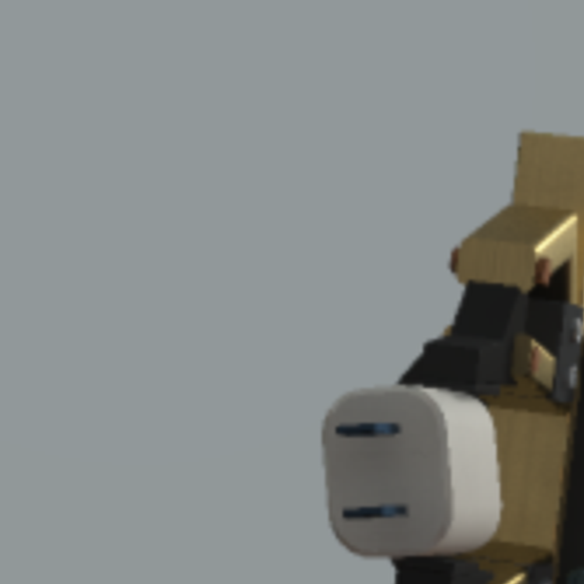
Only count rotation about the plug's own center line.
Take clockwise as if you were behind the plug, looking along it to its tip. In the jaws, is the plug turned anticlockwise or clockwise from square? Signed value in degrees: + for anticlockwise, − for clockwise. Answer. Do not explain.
-12.4
